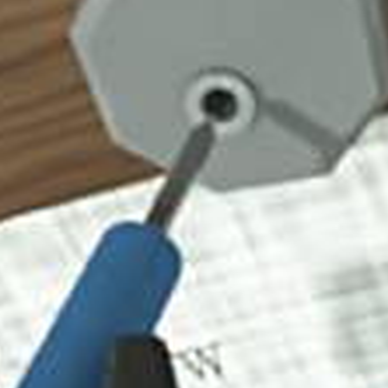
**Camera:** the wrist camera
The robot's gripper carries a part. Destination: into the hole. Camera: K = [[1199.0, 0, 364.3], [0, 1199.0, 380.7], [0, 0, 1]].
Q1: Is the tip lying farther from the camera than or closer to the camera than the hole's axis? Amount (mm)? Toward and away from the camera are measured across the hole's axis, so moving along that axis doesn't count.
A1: closer, 2 mm
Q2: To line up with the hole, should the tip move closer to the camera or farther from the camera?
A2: farther
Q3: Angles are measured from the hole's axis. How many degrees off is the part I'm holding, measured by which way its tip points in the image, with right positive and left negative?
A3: 11°
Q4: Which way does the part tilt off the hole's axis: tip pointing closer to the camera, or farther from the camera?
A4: closer
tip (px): (212, 117)
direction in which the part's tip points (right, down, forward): [0.19, -0.69, 0.70]
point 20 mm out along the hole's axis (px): (205, 206)
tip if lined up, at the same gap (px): (215, 134)
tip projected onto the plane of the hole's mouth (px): (217, 87)
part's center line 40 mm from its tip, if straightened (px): (176, 362)
